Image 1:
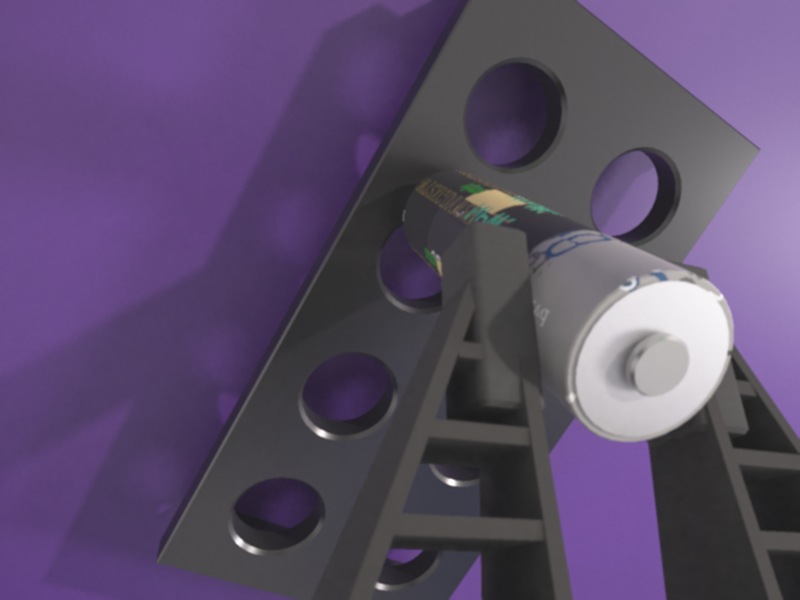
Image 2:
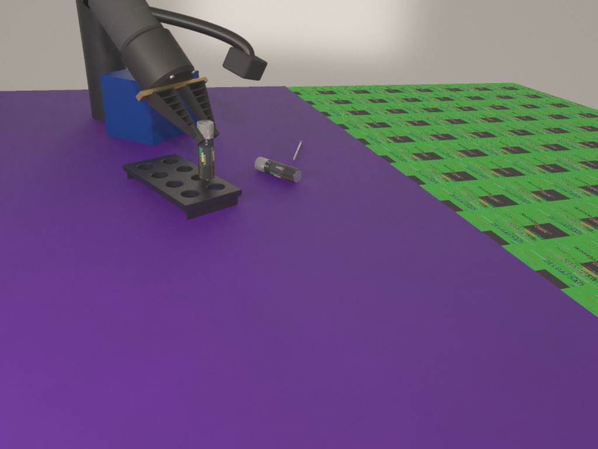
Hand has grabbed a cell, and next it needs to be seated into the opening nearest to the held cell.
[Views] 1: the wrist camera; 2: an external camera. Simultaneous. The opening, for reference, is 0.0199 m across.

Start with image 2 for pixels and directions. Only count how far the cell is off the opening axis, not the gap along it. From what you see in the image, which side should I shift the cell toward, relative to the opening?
The left

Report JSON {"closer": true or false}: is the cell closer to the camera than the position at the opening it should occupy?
{"closer": true}

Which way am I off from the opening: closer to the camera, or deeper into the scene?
Closer to the camera.
